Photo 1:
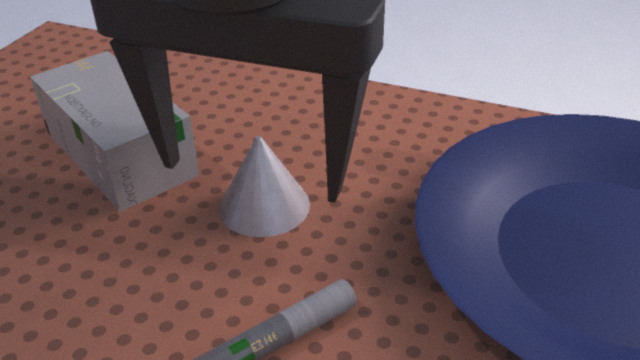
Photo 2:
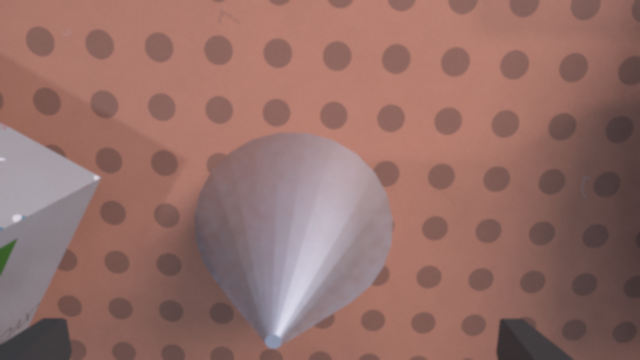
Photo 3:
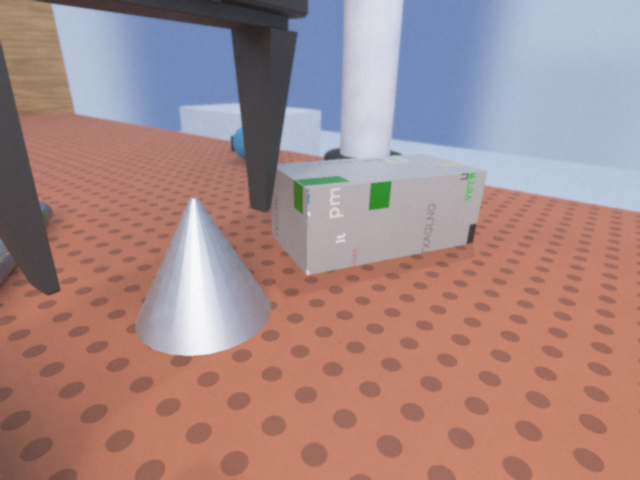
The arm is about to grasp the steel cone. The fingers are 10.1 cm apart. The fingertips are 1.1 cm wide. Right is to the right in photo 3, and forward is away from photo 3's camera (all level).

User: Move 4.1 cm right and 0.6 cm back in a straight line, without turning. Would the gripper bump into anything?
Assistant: Yes
